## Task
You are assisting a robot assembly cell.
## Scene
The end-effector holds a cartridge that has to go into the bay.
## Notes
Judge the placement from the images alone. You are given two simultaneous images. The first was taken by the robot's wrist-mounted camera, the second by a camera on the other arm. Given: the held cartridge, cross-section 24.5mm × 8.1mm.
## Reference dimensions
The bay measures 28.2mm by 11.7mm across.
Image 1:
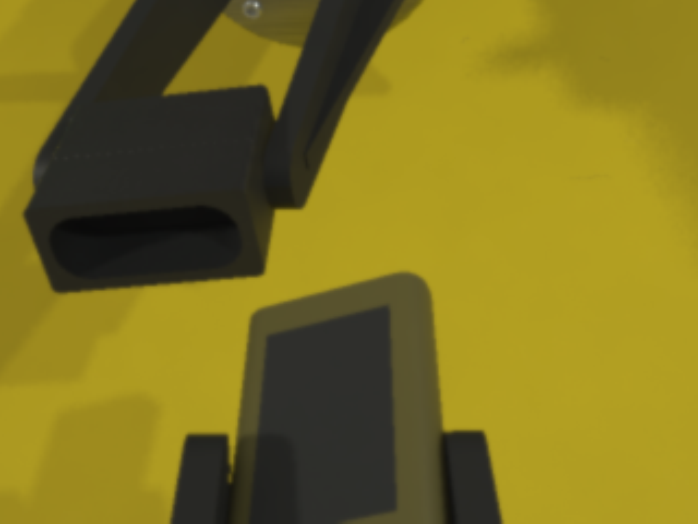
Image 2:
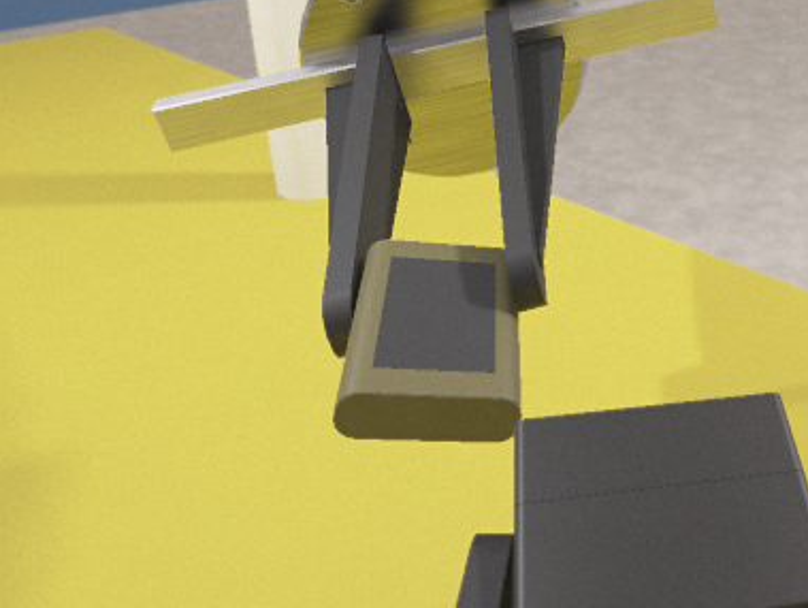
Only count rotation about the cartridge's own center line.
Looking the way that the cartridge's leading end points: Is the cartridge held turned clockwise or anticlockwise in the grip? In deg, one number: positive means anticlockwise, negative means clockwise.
21
